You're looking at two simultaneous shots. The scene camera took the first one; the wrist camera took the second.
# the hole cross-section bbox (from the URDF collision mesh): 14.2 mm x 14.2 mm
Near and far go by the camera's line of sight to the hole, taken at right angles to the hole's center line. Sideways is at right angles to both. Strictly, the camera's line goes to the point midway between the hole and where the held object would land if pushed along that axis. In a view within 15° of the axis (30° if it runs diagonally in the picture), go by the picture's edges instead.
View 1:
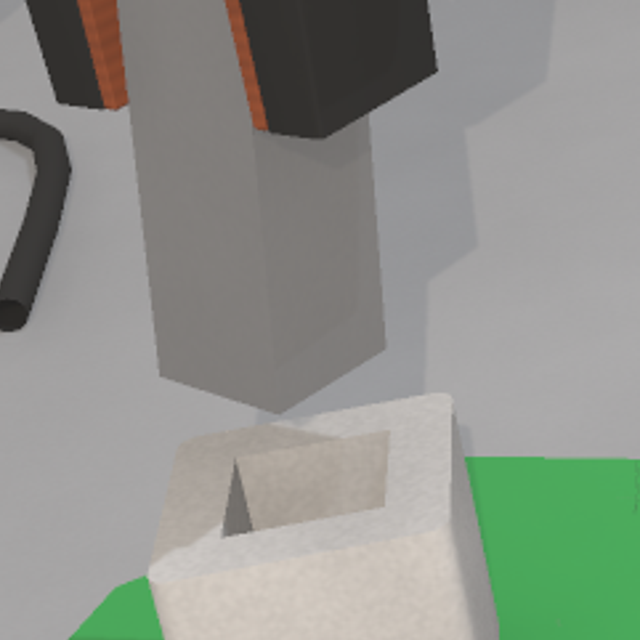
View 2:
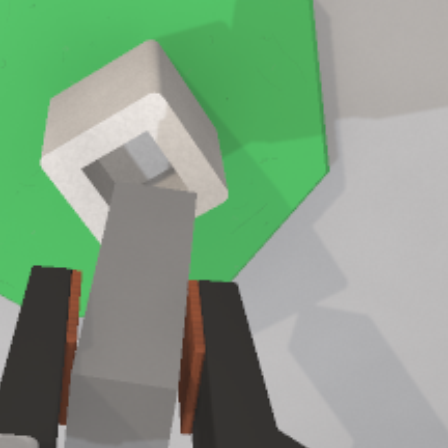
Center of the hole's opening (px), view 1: x=308, y=481
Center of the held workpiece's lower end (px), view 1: x=274, y=362
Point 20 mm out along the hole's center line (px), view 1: x=262, y=286
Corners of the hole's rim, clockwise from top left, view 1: x=235, y=458, x=390, y=429, x=384, y=506, x=220, y=537
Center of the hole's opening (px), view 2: x=135, y=179
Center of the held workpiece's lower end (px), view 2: x=151, y=220
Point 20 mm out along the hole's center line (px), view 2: x=136, y=237
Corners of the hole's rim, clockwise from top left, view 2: x=80, y=168, x=147, y=130, x=189, y=189, x=123, y=225
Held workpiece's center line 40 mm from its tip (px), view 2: x=126, y=379
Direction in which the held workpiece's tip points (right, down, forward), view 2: [0.11, -0.51, 0.85]
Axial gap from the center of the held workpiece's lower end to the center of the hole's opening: 10.8 mm
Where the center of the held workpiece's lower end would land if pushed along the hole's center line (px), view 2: x=150, y=190
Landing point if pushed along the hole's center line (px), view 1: x=298, y=465
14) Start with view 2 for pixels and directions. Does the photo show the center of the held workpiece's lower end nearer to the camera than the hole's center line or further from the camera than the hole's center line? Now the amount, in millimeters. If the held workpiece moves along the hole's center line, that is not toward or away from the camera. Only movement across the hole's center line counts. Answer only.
Further, 2.4 mm
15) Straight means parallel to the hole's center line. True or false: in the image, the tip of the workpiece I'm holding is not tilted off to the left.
True
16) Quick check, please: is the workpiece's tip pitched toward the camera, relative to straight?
Yes
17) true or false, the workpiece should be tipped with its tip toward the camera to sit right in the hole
false
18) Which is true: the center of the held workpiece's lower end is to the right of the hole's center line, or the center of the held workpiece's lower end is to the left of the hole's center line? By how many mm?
Right, 2.7 mm
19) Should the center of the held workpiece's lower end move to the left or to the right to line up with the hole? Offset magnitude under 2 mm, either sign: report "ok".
Left
